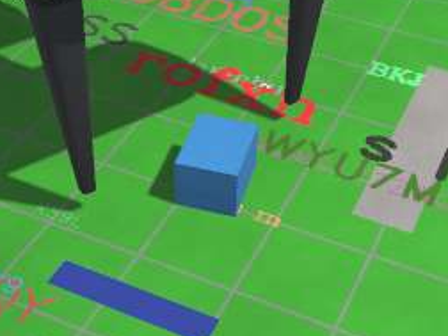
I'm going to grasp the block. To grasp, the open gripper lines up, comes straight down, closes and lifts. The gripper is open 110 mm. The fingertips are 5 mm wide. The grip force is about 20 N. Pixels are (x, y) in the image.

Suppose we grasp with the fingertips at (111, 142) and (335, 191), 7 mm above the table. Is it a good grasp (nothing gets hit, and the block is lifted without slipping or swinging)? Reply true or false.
true
